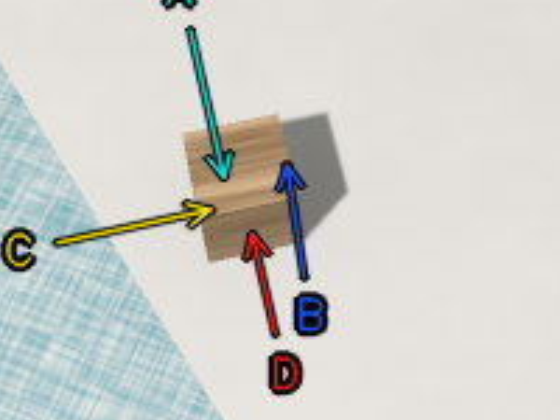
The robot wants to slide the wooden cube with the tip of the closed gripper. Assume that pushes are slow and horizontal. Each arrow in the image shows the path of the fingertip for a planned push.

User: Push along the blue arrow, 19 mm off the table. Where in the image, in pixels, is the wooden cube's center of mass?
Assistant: [243, 188]

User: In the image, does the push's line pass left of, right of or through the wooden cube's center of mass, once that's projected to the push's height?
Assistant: Right of it

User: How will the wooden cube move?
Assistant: It slides, and turns counterclockwise by about 25° (seen from above).
